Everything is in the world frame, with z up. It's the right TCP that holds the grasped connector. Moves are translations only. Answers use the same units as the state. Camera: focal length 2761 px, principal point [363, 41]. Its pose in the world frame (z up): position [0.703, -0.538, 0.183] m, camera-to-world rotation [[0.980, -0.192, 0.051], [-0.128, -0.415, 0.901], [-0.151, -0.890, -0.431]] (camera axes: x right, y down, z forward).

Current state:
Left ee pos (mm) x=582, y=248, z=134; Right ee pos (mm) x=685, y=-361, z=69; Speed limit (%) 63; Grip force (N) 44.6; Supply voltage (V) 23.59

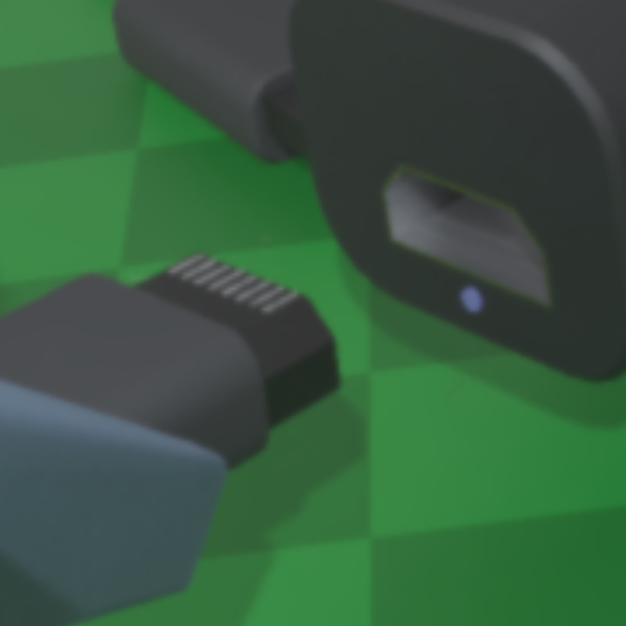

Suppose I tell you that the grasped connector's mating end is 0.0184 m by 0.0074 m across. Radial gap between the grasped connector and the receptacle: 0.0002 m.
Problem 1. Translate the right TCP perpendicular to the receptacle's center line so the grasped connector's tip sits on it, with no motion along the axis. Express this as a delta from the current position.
x=2, y=-3, z=-1
